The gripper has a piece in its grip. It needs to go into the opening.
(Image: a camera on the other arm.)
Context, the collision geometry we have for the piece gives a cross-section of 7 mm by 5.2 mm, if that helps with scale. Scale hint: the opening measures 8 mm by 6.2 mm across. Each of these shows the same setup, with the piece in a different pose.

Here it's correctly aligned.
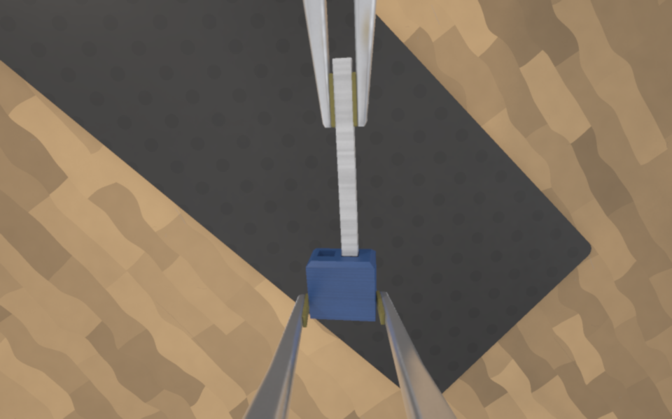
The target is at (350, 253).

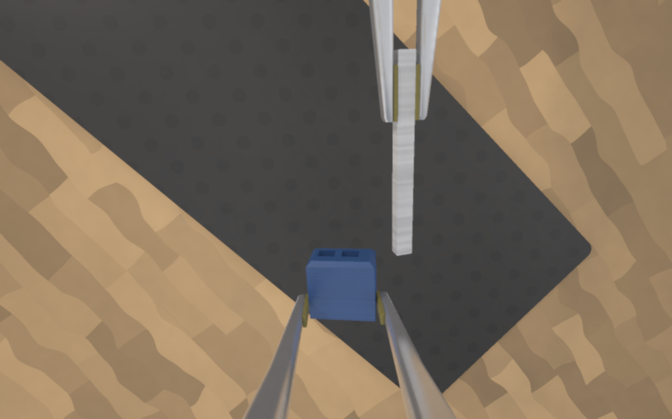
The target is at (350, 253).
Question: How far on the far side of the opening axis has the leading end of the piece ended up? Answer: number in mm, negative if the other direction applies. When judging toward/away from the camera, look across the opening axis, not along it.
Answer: -2.1
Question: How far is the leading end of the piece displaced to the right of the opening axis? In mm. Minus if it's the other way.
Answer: 23.2
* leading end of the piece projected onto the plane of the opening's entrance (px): (401, 255)

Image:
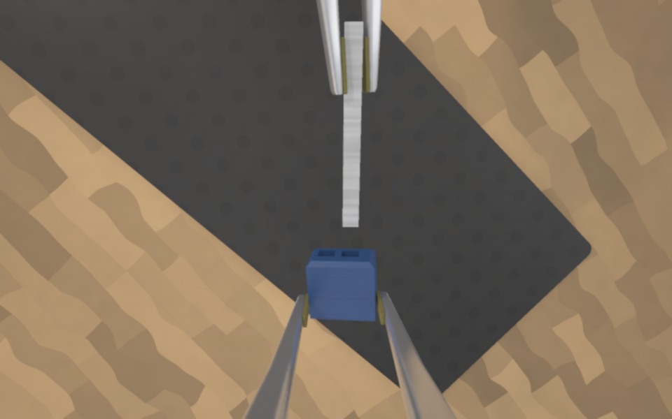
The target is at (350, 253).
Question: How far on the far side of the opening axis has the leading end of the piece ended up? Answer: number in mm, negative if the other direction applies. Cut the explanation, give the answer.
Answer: 3.9
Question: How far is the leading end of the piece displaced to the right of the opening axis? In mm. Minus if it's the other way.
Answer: 0.6
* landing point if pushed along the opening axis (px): (351, 250)

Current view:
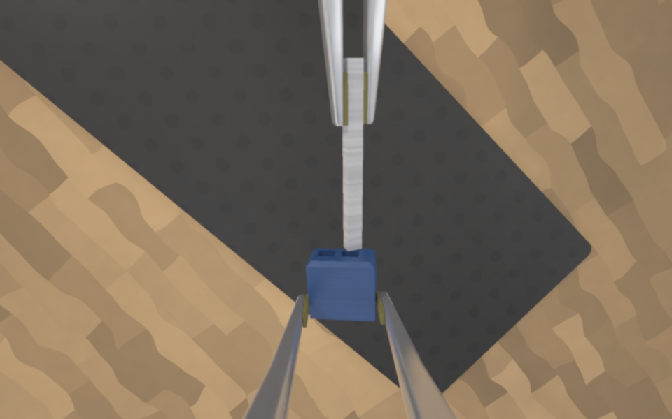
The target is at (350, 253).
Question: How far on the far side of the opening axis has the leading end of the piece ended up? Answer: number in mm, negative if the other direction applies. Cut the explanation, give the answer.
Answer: 5.6
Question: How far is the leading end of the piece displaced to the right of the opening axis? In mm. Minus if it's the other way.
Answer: 1.2
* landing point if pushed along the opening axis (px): (352, 248)

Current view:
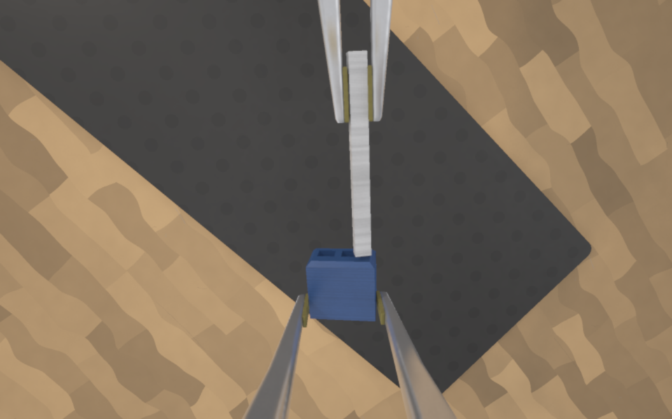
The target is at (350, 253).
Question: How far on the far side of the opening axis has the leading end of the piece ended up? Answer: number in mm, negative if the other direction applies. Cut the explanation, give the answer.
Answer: -4.7
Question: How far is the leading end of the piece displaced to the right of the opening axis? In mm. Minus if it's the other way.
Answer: 5.4
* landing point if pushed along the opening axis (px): (362, 258)

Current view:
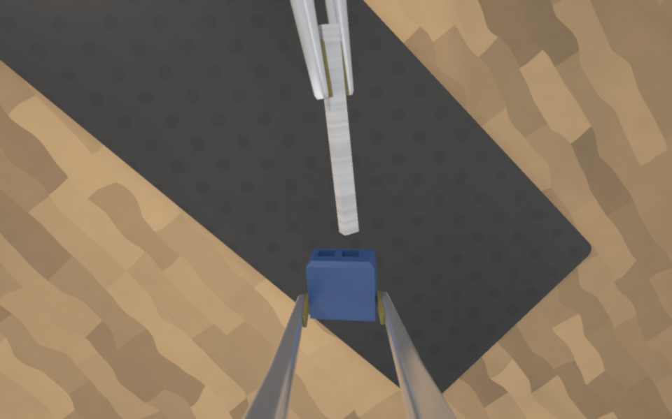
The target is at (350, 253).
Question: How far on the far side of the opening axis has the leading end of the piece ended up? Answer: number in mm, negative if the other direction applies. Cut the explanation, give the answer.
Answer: -2.0
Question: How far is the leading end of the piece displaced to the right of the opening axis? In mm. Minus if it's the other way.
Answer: -0.2
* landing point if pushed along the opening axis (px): (350, 255)

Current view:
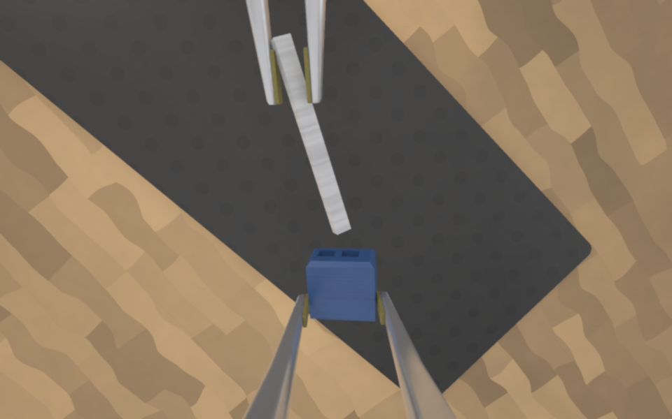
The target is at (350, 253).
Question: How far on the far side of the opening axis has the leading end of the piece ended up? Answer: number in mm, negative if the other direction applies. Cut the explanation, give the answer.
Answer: 0.1
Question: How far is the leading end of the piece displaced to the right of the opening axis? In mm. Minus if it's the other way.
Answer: -3.3
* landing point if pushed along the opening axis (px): (343, 253)

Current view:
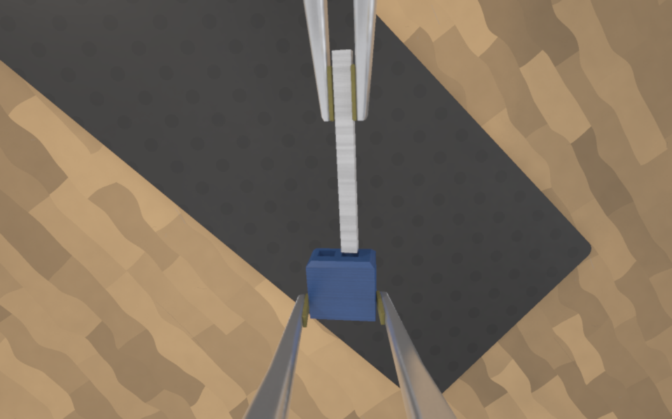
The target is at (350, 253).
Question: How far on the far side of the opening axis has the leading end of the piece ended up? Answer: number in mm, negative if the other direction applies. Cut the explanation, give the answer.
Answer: -2.0
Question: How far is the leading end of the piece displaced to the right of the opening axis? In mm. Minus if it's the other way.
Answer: -0.1
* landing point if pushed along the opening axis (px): (350, 255)
